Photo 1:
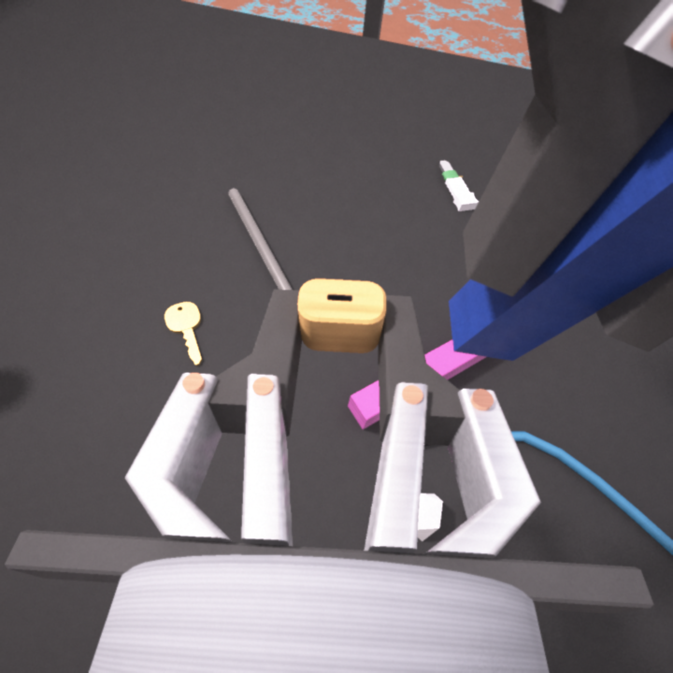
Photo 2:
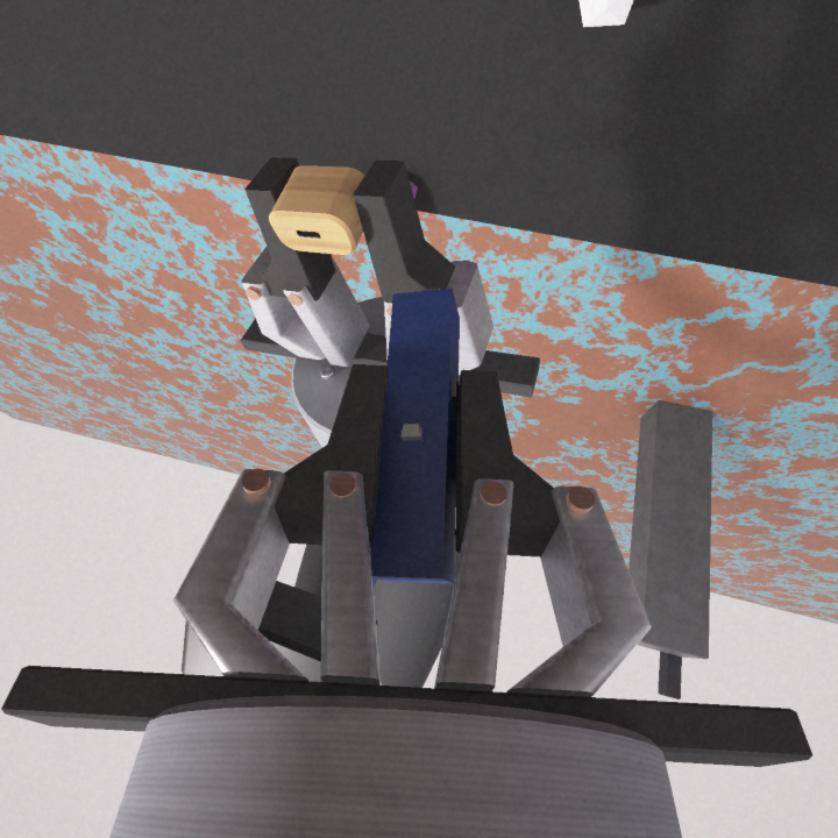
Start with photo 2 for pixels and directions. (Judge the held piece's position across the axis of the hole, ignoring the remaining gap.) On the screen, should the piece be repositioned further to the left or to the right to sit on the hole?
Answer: It should be repositioned further to the left.

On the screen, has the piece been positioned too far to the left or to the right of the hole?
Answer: It has been positioned too far to the right.

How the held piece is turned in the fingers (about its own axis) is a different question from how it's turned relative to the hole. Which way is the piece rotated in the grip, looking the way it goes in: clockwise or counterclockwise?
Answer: counterclockwise

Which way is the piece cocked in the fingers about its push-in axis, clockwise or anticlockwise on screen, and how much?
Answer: anticlockwise, 13.7°

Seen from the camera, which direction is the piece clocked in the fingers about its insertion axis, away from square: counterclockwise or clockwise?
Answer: counterclockwise

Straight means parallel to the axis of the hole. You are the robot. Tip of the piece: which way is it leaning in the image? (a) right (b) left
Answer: b

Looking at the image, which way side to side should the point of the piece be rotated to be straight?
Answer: Right

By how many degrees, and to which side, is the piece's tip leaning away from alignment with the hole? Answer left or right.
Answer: 13.0 degrees, left
